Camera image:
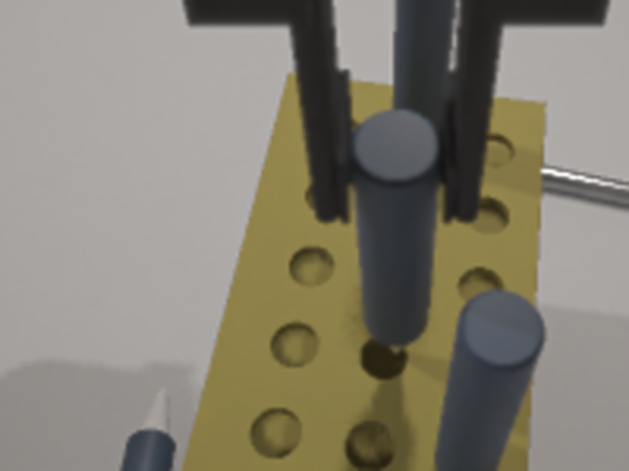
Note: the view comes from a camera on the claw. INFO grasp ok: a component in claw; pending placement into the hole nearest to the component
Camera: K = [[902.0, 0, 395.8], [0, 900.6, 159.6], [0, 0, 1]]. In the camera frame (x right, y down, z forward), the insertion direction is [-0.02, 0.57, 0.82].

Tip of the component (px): [396, 348]
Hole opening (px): [384, 356]
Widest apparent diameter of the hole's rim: 49 px
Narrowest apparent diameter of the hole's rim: 46 px
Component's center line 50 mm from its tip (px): [396, 263]
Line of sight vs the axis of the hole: 22.7°
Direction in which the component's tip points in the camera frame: [0.00, 0.52, 0.85]
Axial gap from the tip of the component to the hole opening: 2.5 mm
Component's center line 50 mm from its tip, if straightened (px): [401, 250]
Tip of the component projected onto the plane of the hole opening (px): [396, 352]
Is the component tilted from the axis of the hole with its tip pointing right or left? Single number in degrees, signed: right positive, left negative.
1.0
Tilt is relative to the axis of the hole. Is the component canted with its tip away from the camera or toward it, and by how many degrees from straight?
Tip away from the camera, 3.4°
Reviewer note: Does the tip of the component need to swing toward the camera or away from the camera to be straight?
The tip needs to swing 3.4° toward the camera.
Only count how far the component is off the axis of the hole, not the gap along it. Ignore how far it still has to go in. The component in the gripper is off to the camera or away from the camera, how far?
Away from the camera, 1.3 mm.
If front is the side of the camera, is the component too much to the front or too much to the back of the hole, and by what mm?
Too much to the back, 1.3 mm.
